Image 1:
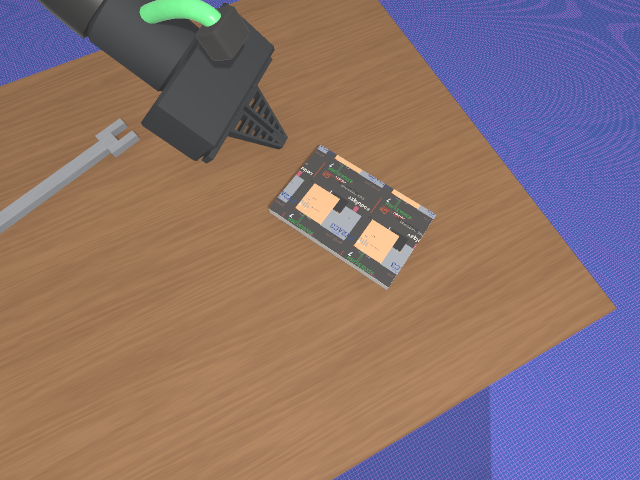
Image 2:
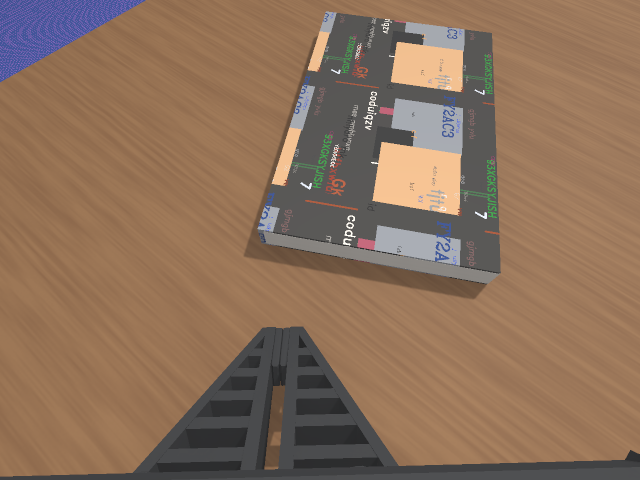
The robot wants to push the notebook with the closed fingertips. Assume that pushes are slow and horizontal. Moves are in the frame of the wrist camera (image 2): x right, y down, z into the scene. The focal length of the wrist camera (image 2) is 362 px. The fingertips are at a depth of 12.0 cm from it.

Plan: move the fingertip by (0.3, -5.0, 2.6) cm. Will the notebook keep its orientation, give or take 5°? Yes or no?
No

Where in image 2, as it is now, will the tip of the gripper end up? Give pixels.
(298, 197)

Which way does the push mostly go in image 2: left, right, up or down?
up
